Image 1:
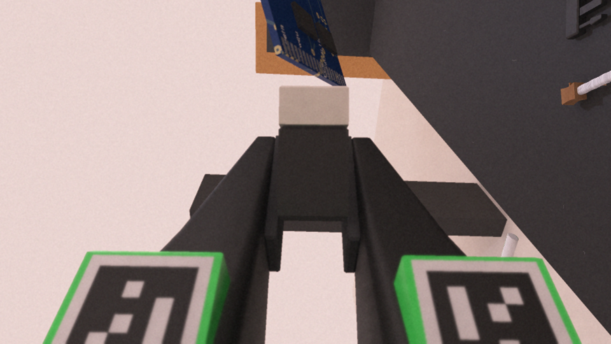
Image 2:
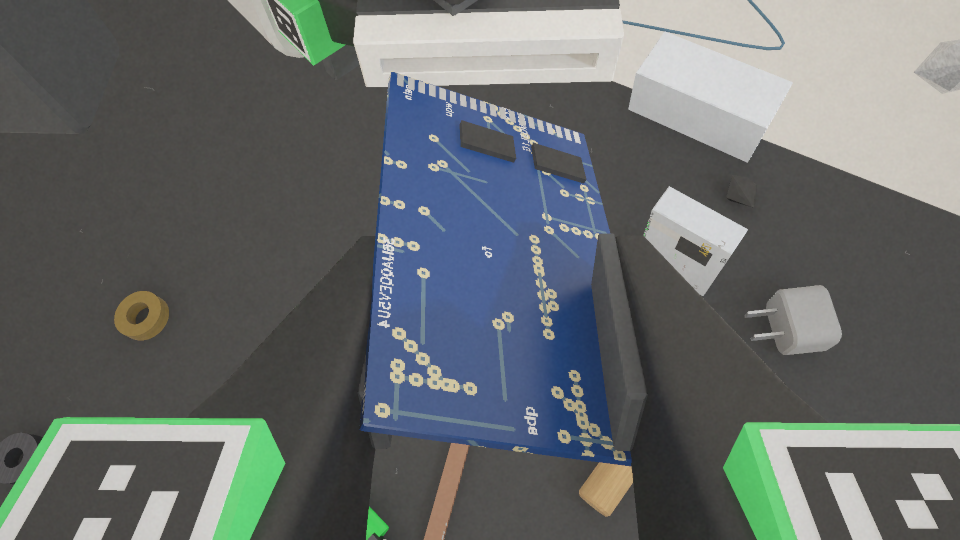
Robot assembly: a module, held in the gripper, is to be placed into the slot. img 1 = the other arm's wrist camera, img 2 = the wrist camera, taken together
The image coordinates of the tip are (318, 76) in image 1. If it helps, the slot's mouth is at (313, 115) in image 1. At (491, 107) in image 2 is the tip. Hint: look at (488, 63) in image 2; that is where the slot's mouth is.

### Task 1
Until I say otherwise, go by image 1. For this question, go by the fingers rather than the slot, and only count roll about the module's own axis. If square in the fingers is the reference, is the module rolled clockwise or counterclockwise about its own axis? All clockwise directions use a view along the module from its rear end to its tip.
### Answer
Clockwise
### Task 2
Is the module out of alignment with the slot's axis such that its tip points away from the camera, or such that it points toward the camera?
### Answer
Toward
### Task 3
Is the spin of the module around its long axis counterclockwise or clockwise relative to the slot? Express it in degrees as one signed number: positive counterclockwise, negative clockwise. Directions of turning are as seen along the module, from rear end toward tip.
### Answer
-24
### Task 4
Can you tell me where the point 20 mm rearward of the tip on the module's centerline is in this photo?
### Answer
(296, 2)
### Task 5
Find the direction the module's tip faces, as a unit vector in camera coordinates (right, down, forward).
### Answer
[0.27, 0.96, -0.11]
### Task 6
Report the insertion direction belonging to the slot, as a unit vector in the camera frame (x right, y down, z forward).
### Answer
[-0.01, 1.00, -0.06]
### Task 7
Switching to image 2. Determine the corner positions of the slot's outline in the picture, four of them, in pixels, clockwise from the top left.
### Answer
(379, 59), (598, 53), (595, 68), (383, 73)
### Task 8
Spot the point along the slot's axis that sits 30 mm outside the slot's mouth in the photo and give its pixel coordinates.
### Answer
(491, 195)
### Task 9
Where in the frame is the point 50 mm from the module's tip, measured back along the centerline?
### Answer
(514, 318)
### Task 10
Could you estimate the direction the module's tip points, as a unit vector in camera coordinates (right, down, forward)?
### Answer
[-0.05, -0.76, 0.65]
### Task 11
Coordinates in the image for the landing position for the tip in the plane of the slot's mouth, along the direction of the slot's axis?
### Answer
(490, 67)
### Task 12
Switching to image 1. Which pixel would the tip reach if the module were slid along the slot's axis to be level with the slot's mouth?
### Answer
(318, 115)
